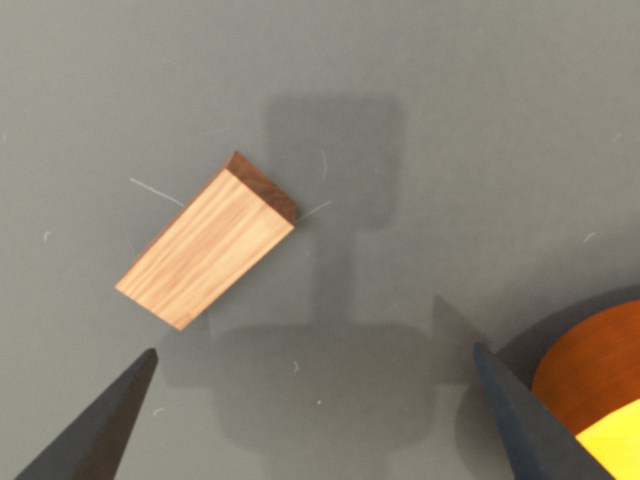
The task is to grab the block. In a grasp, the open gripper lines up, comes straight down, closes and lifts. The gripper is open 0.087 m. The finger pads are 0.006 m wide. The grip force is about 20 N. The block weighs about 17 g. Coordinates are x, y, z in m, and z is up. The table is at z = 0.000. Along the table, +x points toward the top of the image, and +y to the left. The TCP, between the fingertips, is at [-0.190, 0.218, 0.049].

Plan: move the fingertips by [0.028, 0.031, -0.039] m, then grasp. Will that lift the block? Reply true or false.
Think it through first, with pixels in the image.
Open fingertips: [86, 200] and [355, 193]
Their height above the table: 0.010 m
Way in: clear.
The fingers overlap it by 0.008 m from their tips.
They meet a corner or a slope.
That's too steep for friction to hold.
Answer: false
